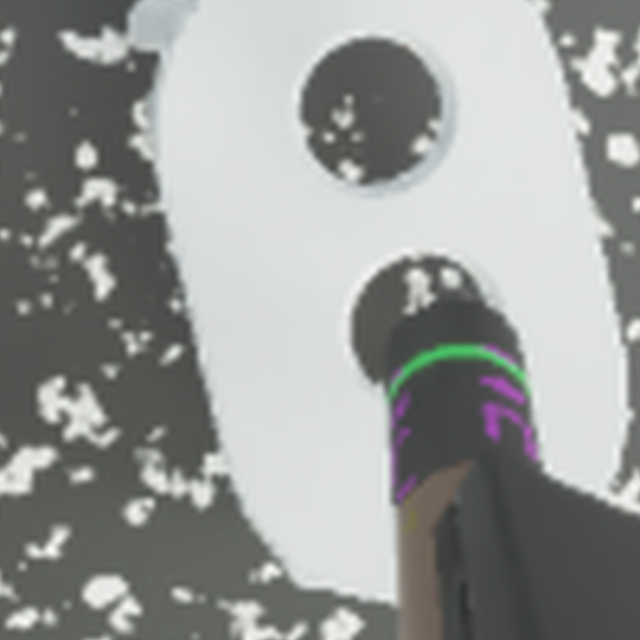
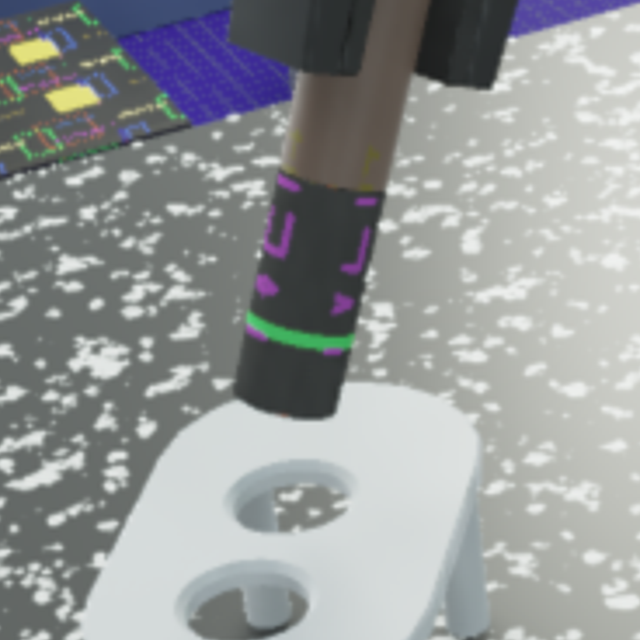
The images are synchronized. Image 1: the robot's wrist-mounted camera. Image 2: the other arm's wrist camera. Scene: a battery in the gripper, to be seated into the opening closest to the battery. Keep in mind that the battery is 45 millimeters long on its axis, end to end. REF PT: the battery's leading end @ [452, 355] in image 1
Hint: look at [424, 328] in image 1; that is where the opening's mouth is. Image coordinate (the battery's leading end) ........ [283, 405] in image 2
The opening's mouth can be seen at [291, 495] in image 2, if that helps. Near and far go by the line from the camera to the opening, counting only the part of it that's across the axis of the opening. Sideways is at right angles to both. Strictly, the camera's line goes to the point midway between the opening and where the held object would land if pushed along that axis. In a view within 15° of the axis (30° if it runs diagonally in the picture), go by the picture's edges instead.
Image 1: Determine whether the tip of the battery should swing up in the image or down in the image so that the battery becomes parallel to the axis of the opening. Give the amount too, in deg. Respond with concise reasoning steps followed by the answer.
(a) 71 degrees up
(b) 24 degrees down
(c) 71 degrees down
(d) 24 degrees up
Tip at [452, 355]
10 mm back along its center line: [461, 426]
If it were straight, that would be at [488, 376]
The difference has a component of 57.0 px down in the image
At about 13.99 px/mm, that's 57.0 / 13.99 = 4.1 mm
Its tail end leans asin(4.1 / 10) = 24° that way, so its tip points up in the image
=> b
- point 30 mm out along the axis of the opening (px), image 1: [532, 389]
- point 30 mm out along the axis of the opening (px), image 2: [250, 226]
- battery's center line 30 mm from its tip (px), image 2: [349, 102]
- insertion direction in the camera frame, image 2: [0.14, 0.82, 0.55]
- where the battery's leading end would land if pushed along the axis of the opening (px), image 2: [296, 492]
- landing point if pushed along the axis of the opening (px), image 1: [420, 336]
